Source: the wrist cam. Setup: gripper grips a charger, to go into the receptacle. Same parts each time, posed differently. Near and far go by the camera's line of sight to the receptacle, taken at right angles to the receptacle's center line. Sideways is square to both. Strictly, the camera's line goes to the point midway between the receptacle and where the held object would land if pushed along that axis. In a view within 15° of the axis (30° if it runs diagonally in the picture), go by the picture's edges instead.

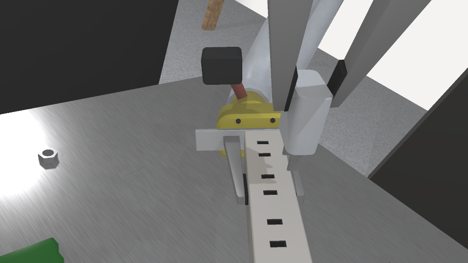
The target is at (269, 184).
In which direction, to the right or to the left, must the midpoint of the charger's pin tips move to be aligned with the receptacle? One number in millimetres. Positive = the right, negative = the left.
-10
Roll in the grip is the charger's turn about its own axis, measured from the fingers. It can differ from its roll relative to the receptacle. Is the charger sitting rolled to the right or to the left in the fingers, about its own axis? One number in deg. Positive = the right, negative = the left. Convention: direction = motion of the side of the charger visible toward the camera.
2.8
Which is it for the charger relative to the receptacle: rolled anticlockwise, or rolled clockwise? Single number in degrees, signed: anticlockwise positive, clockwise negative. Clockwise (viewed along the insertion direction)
2.8

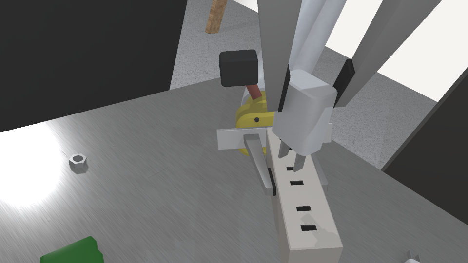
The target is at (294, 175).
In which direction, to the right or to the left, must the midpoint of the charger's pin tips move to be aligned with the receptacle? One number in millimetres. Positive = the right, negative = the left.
4
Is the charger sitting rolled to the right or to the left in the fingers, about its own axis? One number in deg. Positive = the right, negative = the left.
31.3
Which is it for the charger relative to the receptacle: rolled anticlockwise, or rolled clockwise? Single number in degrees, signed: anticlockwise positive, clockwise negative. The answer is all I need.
30.7
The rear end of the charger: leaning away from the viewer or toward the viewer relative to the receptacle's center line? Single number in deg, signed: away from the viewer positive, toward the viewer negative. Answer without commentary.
1.6

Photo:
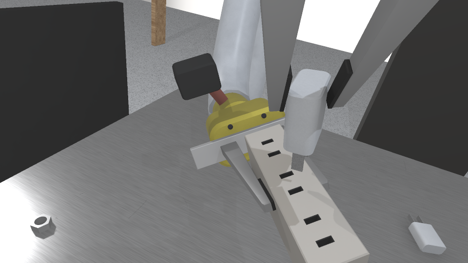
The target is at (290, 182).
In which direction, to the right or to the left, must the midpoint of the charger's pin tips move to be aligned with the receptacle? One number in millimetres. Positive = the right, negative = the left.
-6
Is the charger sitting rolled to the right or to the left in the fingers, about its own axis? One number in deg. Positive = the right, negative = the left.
-27.2
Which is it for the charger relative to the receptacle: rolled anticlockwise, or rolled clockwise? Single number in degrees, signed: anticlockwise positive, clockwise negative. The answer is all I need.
-41.5
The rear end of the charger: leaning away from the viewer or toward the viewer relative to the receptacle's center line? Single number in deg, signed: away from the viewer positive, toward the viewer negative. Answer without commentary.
2.4

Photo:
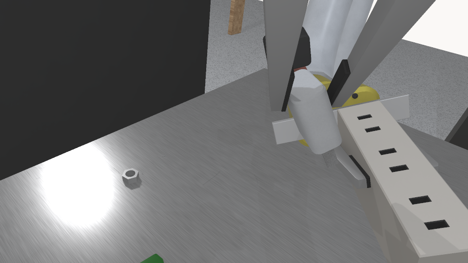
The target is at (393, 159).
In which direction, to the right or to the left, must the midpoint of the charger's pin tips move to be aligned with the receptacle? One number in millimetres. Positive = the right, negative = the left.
33
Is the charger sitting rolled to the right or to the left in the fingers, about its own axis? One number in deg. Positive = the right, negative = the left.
9.7
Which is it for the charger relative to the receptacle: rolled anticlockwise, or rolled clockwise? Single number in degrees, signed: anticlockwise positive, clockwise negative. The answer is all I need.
9.8

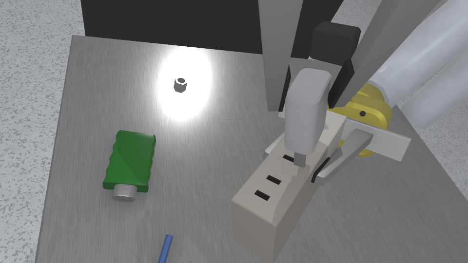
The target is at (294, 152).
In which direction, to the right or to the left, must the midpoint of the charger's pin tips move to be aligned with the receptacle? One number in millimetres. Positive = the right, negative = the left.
-6
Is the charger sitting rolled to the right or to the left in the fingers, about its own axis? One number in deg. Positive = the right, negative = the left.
-30.0
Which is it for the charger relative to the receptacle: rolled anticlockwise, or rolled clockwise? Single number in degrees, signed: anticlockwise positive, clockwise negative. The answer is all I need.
6.6
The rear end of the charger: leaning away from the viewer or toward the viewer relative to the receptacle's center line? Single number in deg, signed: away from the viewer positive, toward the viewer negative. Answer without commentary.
-3.9

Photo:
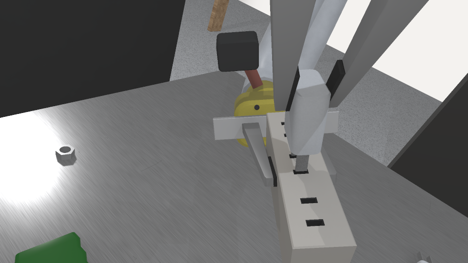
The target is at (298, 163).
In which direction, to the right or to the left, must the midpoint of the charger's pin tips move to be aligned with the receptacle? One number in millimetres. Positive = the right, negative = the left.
0
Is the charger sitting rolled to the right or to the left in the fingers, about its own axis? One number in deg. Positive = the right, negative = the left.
0.0
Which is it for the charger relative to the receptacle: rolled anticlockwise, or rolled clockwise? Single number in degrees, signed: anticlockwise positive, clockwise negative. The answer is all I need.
0.0
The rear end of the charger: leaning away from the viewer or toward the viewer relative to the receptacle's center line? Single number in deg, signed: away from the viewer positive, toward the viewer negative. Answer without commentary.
0.0
